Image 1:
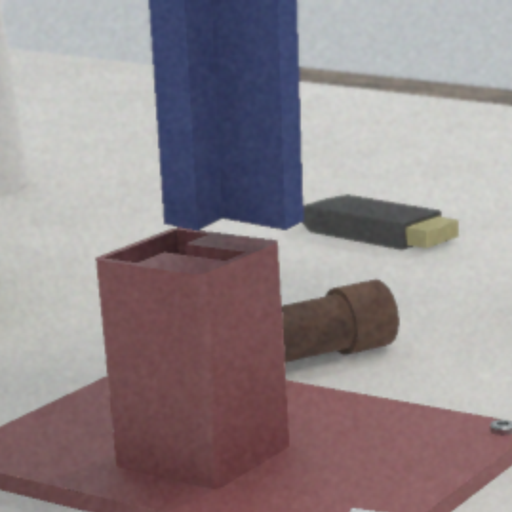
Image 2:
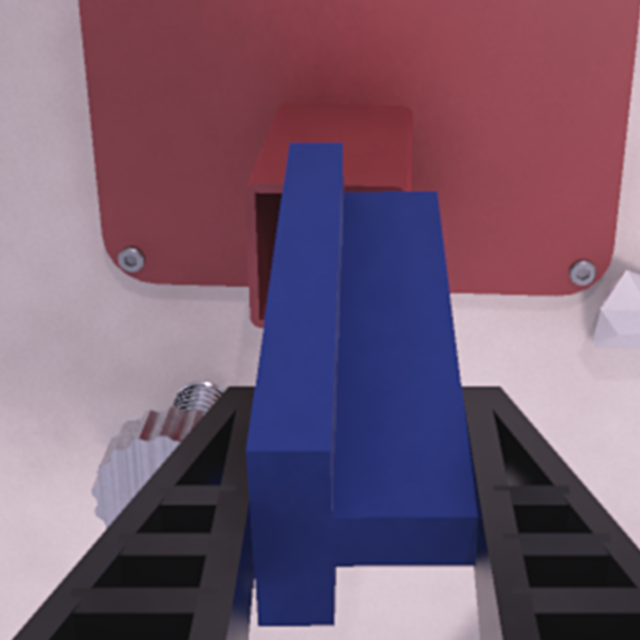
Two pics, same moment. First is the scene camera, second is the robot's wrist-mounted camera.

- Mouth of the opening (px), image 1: (187, 249)
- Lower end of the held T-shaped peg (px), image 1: (245, 216)
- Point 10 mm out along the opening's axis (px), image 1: (183, 195)
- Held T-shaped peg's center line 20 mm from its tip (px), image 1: (240, 108)
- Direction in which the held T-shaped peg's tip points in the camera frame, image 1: [0.01, 0.90, 0.44]
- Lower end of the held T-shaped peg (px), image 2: (364, 210)
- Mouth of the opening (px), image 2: (326, 259)
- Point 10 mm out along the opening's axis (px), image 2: (320, 287)
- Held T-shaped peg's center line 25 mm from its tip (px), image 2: (364, 291)
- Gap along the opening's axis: 4.3 mm
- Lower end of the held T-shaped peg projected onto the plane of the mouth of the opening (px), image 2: (366, 199)
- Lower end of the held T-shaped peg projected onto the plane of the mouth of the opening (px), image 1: (247, 239)

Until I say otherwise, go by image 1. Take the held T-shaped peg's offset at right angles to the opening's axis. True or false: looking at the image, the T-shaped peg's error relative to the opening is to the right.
True

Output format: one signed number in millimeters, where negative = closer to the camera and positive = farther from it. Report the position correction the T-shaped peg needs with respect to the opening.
-4.3

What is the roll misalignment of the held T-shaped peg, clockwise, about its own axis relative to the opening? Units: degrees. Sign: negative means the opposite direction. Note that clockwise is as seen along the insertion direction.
-0.7

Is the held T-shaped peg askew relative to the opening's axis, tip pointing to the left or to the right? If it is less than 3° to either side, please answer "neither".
neither

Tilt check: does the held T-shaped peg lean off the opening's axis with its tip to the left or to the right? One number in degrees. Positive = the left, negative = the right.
0.9

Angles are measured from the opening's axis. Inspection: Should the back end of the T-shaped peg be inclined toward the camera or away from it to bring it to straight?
The back end should be inclined 4.0° away from the camera.
